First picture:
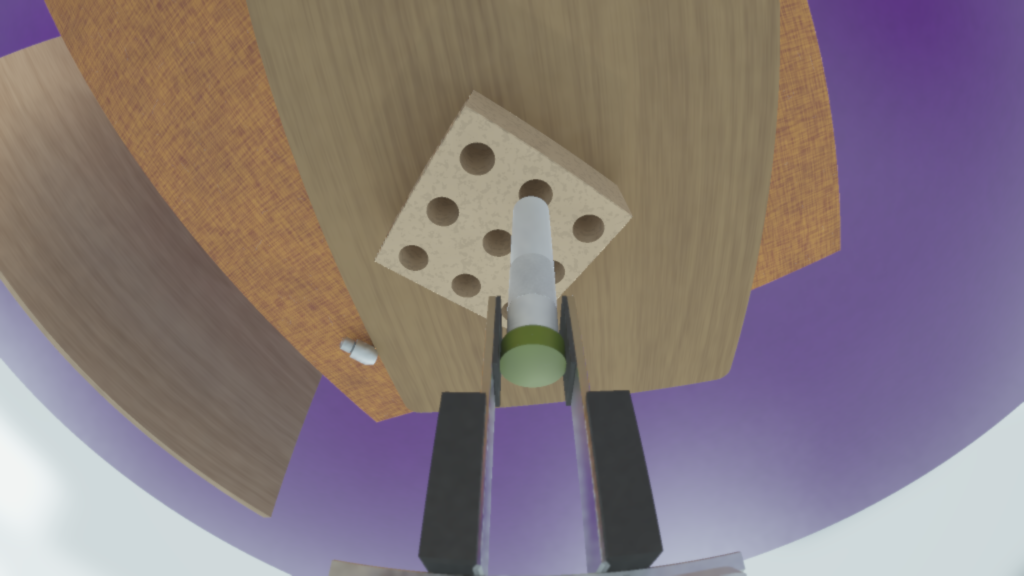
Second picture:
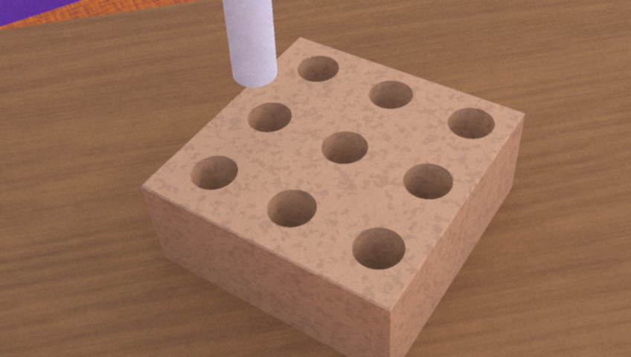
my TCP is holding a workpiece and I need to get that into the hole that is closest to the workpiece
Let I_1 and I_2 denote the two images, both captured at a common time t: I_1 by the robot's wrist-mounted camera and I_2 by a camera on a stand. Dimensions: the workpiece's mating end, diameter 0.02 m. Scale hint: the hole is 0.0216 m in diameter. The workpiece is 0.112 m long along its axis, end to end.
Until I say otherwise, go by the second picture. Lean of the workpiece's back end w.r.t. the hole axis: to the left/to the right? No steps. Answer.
Right
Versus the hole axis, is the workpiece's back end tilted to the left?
No
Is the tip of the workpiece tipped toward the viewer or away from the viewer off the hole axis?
Away
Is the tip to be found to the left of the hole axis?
Yes
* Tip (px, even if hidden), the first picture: (530, 211)
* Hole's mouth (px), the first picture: (535, 194)
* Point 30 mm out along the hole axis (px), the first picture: (537, 216)
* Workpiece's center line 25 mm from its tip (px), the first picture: (531, 235)
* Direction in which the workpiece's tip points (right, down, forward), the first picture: [0.03, -0.64, 0.77]
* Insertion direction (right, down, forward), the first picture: [0.01, -0.60, 0.80]
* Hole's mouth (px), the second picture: (269, 117)
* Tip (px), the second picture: (255, 74)
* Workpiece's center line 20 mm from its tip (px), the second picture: (251, 38)
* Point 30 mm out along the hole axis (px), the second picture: (262, 67)
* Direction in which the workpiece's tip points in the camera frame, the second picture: [0.02, 0.67, 0.74]
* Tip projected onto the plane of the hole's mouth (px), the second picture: (263, 122)
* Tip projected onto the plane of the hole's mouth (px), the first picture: (529, 190)
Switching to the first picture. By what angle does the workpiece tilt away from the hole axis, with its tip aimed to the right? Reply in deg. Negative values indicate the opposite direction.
1
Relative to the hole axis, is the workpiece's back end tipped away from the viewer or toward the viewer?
Away
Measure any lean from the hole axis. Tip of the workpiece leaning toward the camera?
Yes
